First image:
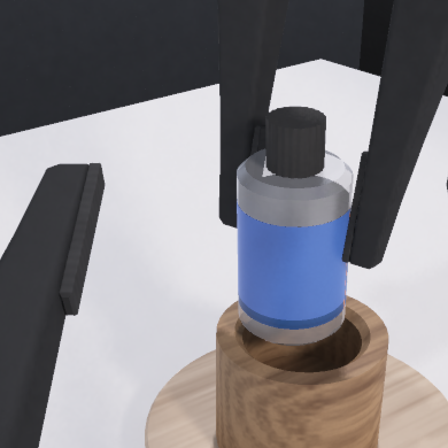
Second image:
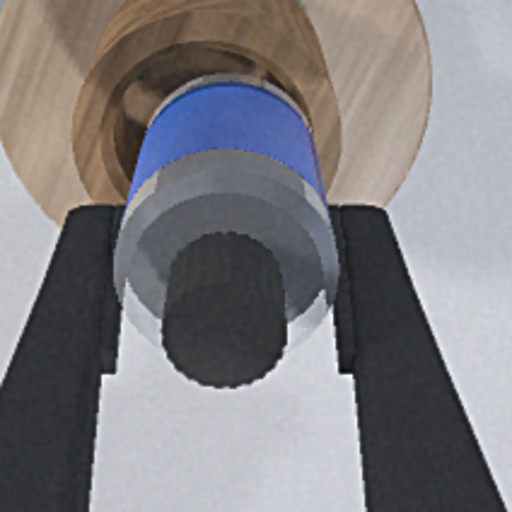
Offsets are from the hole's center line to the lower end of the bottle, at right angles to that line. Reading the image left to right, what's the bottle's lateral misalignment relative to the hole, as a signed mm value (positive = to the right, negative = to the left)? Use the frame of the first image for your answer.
-3 mm
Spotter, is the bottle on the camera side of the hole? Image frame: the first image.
No
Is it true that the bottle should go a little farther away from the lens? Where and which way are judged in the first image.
No
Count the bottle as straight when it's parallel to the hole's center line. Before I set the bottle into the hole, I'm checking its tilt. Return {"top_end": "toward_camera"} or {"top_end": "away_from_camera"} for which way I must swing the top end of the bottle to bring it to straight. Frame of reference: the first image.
{"top_end": "away_from_camera"}
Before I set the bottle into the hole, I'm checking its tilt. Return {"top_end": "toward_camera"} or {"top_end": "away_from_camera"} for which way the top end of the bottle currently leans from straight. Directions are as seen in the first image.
{"top_end": "toward_camera"}
